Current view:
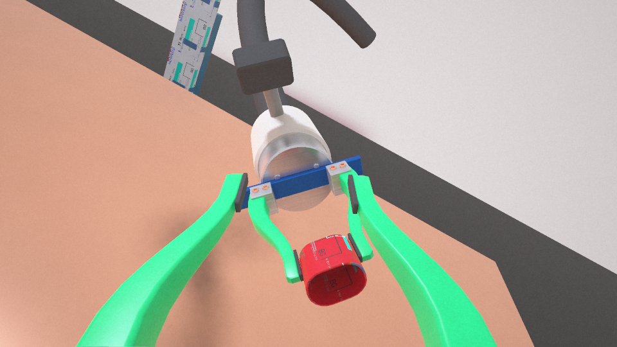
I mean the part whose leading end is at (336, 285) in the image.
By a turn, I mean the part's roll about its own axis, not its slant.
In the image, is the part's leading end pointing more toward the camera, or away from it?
Toward
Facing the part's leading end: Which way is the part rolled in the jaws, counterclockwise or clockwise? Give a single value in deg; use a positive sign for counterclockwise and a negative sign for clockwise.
5
